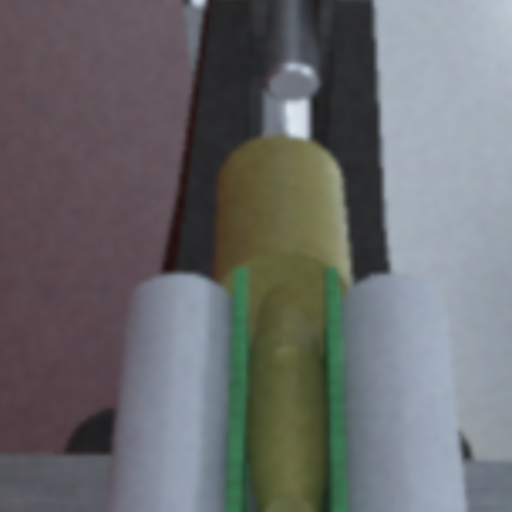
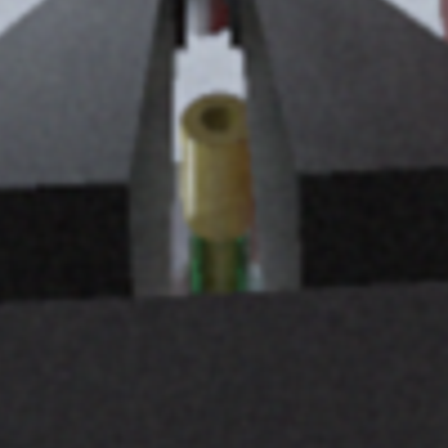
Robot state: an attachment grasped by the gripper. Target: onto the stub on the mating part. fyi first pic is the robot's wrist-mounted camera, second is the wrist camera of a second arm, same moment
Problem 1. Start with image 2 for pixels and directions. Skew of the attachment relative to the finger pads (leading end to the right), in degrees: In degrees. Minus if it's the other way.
1
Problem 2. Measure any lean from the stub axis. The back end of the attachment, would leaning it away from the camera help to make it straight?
No
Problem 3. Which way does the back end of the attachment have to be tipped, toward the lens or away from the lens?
Toward the lens
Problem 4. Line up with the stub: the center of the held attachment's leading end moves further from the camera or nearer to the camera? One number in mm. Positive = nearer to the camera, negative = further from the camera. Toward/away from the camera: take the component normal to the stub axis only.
0.0
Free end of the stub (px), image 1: [291, 86]
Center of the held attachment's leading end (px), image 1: [279, 186]
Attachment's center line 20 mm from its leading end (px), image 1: [283, 310]
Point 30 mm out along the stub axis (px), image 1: [292, 312]
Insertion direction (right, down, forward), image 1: [0.00, -0.60, 0.80]
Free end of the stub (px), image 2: [207, 32]
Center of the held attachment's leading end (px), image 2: [218, 118]
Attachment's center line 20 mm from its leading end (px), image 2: [220, 209]
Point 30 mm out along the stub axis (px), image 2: [214, 206]
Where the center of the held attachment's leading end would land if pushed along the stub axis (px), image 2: [215, 31]
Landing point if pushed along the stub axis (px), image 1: [280, 85]
